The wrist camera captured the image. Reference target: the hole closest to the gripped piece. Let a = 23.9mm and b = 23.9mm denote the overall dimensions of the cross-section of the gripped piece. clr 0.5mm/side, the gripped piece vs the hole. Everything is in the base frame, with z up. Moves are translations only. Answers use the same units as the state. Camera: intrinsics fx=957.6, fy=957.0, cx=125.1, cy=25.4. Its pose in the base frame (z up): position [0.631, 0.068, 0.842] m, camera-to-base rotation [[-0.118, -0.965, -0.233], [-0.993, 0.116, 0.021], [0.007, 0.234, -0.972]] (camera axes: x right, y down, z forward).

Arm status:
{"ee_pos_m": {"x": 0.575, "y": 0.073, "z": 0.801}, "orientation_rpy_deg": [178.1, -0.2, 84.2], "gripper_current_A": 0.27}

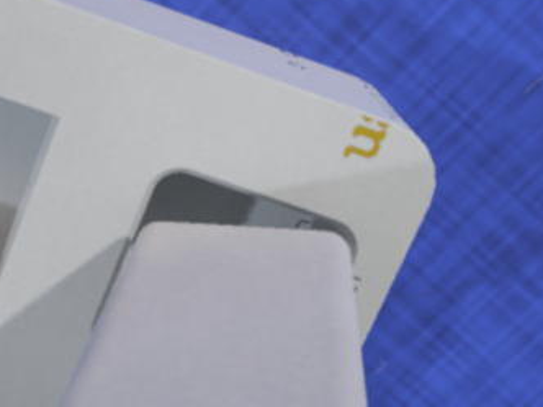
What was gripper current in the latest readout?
0.27 A

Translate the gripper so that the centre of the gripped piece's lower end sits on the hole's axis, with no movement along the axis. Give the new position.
{"x": 0.576, "y": 0.074, "z": 0.801}
